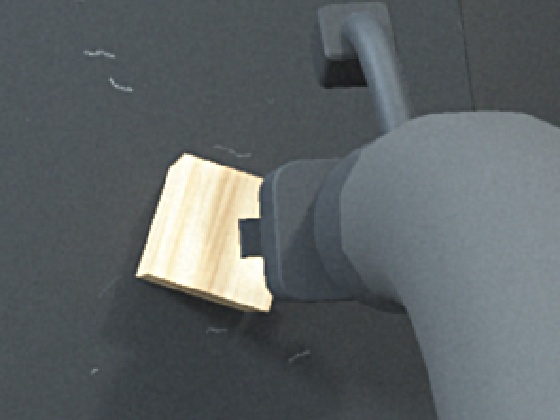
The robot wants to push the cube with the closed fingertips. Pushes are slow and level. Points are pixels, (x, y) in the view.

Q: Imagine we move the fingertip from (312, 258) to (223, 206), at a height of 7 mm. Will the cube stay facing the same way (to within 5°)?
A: No
